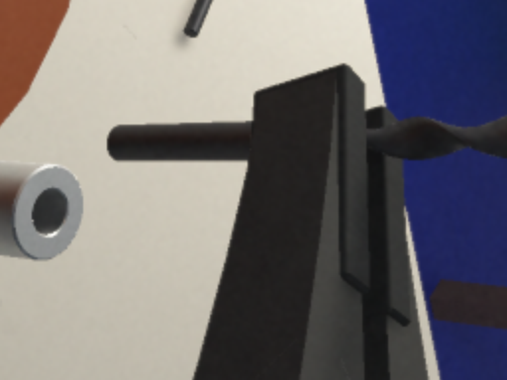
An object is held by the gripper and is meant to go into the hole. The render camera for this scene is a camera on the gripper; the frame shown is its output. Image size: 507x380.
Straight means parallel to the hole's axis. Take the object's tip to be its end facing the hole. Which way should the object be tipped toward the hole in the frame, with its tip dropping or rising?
rising
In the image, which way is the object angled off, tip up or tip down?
Tip down
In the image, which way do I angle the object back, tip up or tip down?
Tip up
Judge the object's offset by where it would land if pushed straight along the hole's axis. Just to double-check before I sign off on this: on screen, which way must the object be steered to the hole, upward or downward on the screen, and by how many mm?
Downward, 11.9 mm
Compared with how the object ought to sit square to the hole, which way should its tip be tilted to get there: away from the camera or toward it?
Toward it
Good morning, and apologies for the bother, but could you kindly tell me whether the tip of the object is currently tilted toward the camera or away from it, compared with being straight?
Away
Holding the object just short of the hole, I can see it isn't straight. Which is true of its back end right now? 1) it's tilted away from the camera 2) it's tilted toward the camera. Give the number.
2
